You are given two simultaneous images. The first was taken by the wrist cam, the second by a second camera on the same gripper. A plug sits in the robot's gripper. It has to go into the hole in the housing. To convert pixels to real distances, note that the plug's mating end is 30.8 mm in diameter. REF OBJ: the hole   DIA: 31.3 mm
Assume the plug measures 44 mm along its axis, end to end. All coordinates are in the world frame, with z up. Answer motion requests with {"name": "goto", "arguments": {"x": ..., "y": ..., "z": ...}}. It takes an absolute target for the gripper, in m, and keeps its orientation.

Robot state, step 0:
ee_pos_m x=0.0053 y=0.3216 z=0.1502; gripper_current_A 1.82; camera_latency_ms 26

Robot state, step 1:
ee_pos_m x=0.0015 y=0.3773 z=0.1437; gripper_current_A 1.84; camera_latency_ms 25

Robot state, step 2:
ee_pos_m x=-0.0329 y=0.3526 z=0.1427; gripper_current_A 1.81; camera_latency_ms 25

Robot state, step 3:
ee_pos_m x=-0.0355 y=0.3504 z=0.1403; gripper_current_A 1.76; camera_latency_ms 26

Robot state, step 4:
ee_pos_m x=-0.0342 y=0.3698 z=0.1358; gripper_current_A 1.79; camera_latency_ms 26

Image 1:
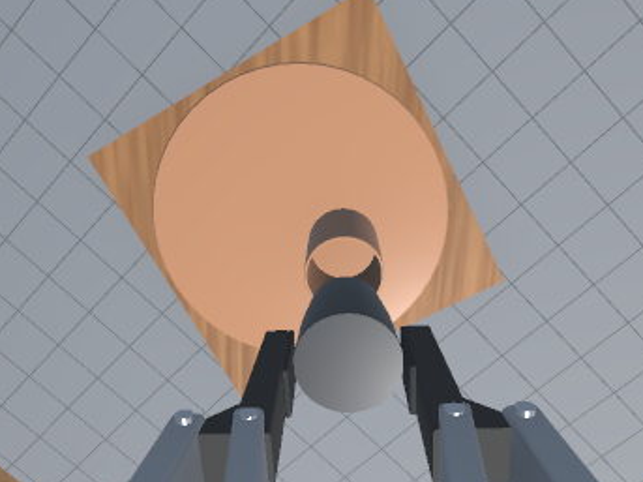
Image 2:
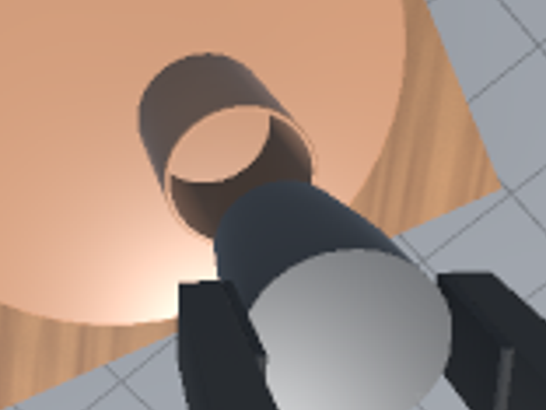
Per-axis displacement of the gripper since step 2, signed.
x=-0.0013 y=0.0172 z=-0.0069
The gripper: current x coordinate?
-0.0342
